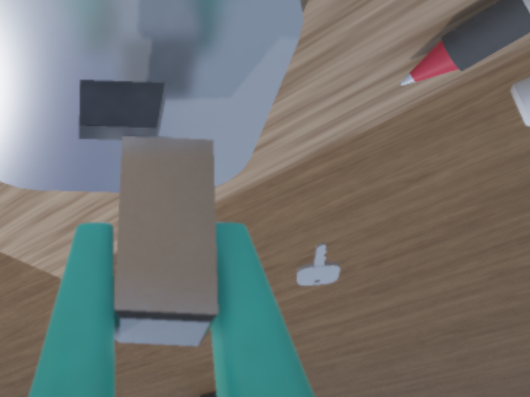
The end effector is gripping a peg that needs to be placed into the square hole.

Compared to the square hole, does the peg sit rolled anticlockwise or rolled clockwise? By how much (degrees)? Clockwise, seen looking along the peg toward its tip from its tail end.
Anticlockwise, 3°
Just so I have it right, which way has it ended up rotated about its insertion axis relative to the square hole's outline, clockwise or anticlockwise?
Anticlockwise
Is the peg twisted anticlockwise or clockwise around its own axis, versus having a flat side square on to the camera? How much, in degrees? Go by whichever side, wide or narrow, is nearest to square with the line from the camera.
Clockwise, 5°
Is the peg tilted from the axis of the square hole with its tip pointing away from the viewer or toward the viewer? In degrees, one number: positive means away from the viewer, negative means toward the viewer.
-6
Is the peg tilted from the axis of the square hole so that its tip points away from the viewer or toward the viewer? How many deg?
Toward, 6°
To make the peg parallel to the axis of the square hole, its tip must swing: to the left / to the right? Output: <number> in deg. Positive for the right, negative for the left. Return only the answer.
-3
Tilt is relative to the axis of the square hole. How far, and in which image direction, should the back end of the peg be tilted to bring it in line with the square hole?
3° to the right
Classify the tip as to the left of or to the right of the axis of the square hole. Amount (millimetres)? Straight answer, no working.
Right, 8.2 mm
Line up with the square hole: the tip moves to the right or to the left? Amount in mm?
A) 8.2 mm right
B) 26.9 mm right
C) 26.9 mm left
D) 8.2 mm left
D
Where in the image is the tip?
(163,157)
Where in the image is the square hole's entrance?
(121,112)
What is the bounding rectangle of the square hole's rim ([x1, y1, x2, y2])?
[78, 79, 168, 141]
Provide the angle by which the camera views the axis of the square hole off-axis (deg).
47°
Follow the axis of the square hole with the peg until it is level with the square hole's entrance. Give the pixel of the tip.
(161,112)
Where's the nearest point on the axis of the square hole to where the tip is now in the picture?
(122,157)
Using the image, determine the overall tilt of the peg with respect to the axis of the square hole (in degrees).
7°
